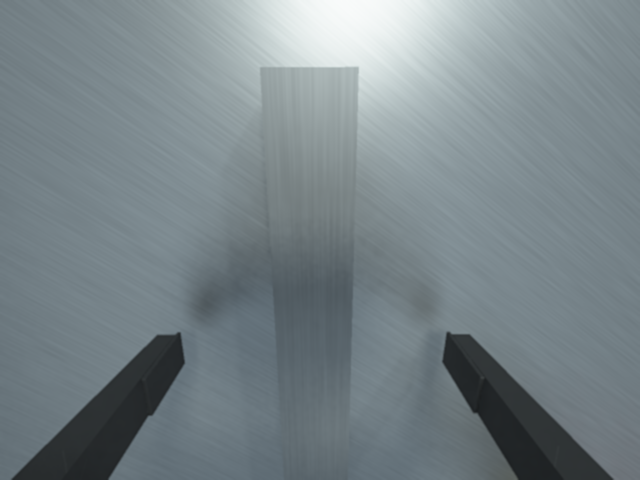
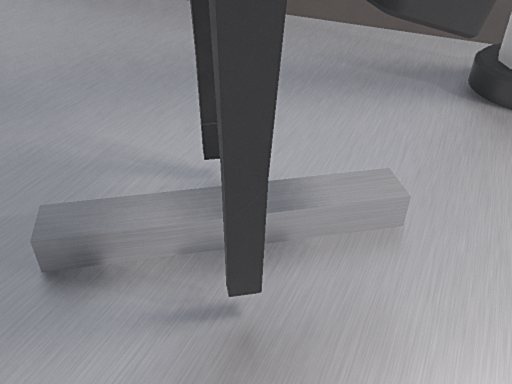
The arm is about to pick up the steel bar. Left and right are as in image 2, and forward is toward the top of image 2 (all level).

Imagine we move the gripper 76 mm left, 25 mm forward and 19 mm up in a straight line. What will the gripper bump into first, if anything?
Nothing
